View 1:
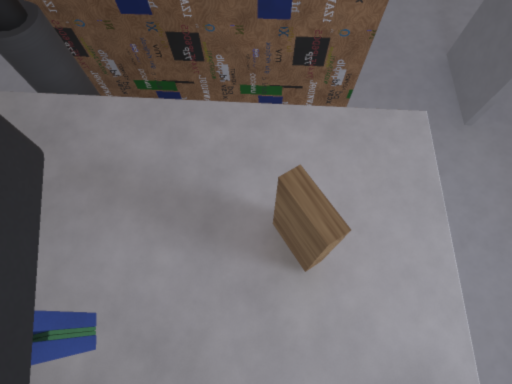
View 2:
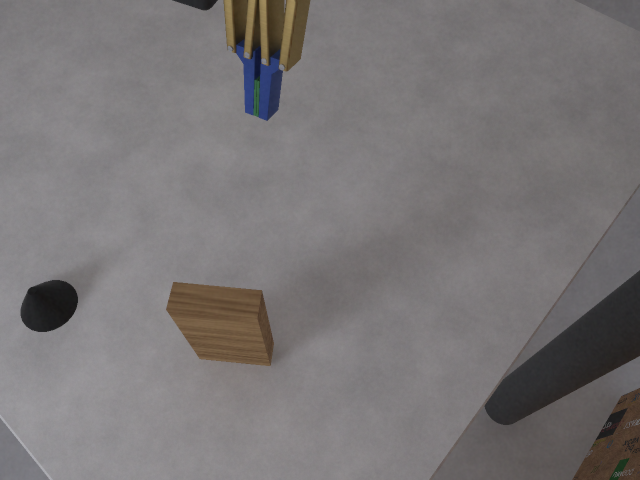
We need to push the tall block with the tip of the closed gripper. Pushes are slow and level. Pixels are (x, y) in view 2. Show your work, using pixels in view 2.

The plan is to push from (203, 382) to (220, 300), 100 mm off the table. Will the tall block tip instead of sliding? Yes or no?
Center of mass: (227, 328)
The push is 100 mm up, and the edge of the base is 10 mm past the center of mass.
Tipping takes table friction over about 0.1, and most tables have more.
Answer: Yes
